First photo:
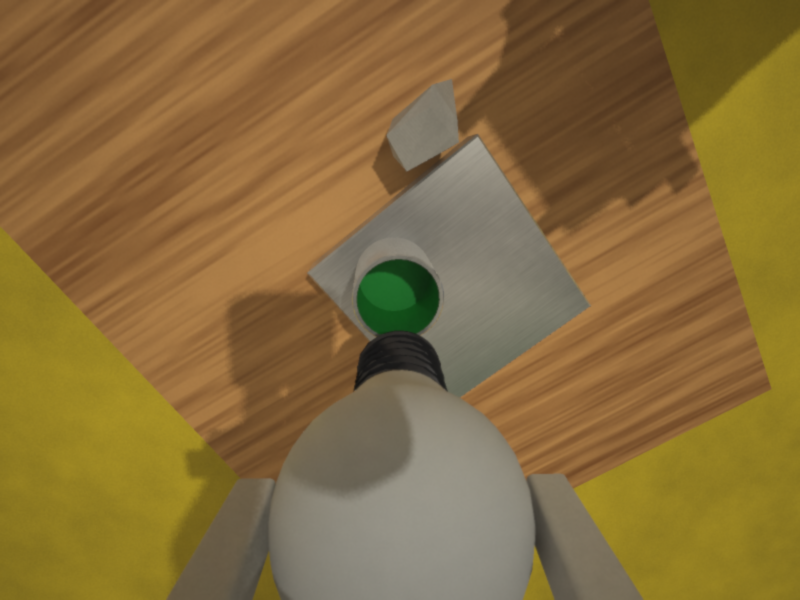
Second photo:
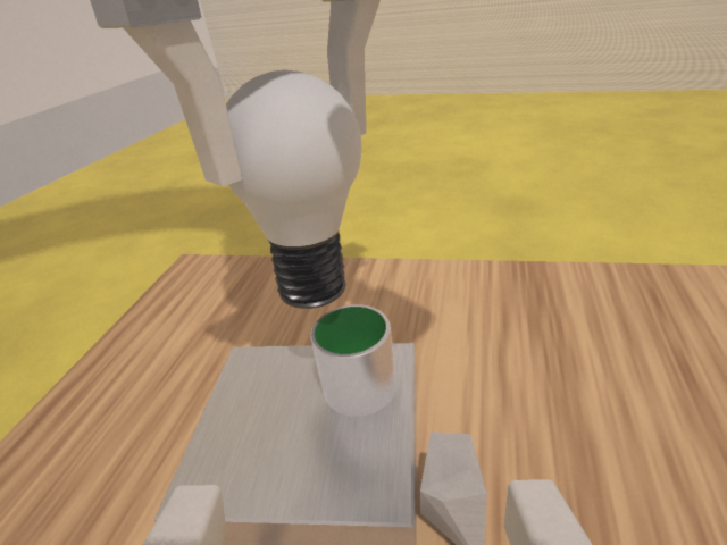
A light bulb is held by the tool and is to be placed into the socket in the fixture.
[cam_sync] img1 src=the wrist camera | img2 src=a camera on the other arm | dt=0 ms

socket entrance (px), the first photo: [398, 299]
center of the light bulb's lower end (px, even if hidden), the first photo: [399, 366]
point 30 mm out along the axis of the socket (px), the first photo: [405, 338]
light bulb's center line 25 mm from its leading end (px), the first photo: [400, 414]
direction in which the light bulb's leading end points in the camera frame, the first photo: [-0.01, -0.32, 0.95]
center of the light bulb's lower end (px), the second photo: [312, 290]
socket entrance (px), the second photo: [350, 328]
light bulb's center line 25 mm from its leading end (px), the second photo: [303, 231]
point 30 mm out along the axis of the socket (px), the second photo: [338, 259]
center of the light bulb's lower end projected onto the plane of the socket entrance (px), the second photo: [316, 310]
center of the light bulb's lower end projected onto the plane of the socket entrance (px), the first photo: [397, 353]
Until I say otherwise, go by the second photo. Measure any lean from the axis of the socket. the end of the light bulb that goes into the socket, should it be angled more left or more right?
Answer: right
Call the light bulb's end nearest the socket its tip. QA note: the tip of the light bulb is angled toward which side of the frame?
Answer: Left
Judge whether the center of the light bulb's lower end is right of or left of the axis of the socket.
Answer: left
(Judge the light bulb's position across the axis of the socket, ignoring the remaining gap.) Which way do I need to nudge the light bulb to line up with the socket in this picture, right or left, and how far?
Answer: Right, 11.0 mm
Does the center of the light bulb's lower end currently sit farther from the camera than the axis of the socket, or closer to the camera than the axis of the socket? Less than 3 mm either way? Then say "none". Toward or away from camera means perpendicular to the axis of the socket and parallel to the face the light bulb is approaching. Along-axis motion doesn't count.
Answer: farther
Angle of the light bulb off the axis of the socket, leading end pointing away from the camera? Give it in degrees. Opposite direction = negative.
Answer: -2
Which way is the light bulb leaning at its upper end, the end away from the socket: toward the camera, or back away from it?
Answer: Back away from it
